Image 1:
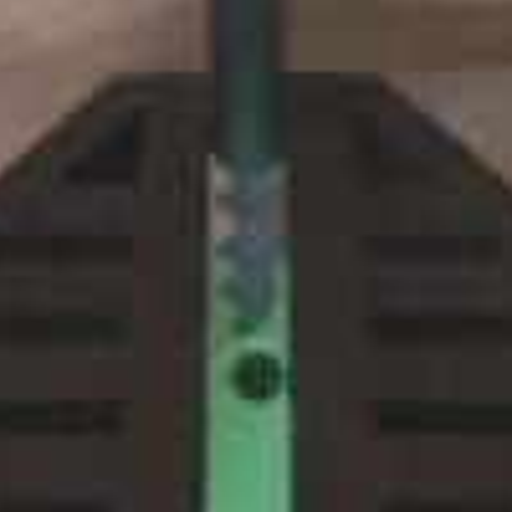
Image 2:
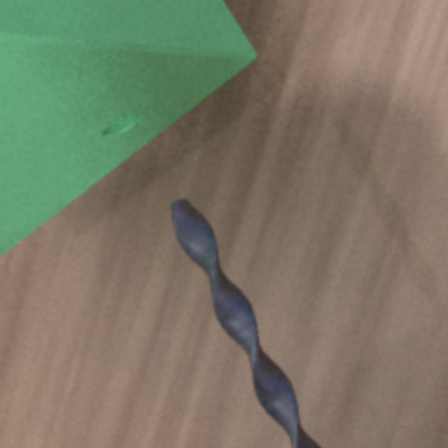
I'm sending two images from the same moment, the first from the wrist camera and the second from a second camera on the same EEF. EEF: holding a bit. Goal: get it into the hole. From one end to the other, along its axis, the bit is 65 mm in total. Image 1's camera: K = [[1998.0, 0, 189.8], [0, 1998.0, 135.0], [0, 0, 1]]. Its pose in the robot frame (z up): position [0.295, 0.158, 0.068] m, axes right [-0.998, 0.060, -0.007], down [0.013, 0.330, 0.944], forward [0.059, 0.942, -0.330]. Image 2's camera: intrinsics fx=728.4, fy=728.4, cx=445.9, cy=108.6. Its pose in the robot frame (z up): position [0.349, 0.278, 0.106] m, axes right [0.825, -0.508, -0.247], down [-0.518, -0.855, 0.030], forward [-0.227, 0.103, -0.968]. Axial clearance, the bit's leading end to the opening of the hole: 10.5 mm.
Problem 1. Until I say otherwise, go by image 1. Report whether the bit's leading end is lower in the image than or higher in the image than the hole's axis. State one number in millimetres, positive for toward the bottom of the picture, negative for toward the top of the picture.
-2.0
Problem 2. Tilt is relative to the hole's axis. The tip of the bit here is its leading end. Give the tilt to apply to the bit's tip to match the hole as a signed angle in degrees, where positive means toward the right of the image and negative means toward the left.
+5°
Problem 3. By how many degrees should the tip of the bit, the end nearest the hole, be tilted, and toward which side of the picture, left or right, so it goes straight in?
5° to the right
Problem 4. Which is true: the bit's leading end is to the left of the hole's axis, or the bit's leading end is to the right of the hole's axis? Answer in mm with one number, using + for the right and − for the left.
0.1
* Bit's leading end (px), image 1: (247, 312)
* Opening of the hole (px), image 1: (257, 373)
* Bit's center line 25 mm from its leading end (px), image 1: (247, 205)
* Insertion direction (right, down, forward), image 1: [0.11, 0.33, 0.94]
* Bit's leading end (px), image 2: (178, 202)
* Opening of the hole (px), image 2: (121, 126)
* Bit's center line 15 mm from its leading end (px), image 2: (238, 320)
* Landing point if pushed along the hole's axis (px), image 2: (132, 125)
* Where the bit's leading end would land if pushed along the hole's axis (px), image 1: (259, 347)
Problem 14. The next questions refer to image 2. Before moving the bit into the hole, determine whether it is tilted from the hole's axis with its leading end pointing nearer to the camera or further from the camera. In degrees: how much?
Nearer, 3°
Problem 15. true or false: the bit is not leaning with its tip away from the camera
true
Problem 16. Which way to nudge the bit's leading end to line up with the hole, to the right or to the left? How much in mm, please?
Left, 1.0 mm
